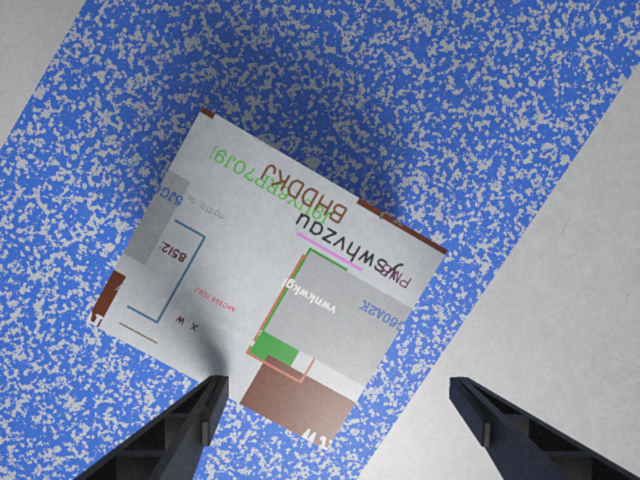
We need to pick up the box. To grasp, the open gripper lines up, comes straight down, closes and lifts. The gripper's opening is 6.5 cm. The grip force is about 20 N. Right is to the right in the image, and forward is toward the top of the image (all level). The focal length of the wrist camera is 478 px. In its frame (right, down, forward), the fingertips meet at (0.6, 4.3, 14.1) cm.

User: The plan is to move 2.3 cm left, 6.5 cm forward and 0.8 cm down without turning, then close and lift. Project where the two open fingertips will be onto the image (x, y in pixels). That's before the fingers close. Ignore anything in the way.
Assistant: (149, 162) and (370, 166)

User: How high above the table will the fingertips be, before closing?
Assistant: 6.9 cm

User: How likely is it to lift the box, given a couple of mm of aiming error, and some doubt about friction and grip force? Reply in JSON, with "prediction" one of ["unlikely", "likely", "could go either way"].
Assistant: {"prediction": "unlikely"}

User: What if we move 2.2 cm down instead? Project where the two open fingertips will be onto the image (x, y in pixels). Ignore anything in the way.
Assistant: (239, 360) and (430, 361)
